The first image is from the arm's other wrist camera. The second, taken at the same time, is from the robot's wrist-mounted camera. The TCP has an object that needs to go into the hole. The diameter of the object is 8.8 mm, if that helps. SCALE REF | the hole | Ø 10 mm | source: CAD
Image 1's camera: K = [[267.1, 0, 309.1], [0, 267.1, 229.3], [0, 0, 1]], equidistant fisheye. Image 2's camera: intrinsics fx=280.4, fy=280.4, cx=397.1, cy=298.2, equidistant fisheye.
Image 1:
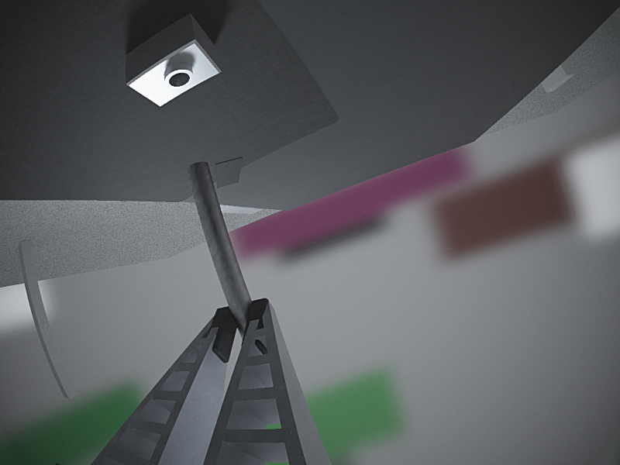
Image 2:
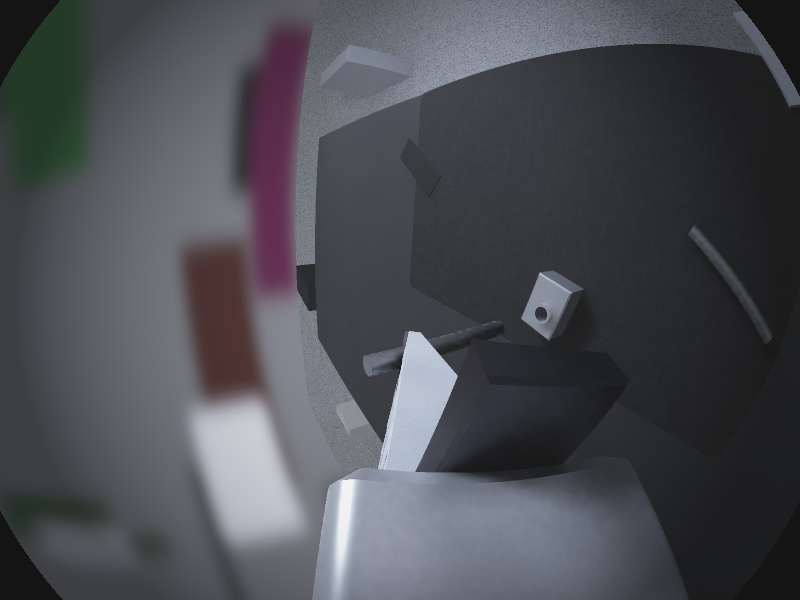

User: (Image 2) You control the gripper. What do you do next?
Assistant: It's lined up and straight, so slide it straight in.
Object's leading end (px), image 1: (197, 166)
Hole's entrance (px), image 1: (179, 79)
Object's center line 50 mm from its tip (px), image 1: (235, 291)
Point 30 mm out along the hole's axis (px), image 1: (189, 132)
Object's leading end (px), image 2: (498, 328)
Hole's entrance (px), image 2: (541, 314)
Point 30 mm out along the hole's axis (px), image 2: (515, 322)
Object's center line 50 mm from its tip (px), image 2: (426, 350)
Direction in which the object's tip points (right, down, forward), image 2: [0.86, -0.13, 0.49]
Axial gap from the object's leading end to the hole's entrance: 46.2 mm
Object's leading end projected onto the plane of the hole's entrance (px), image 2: (540, 313)
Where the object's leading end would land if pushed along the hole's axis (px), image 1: (179, 80)
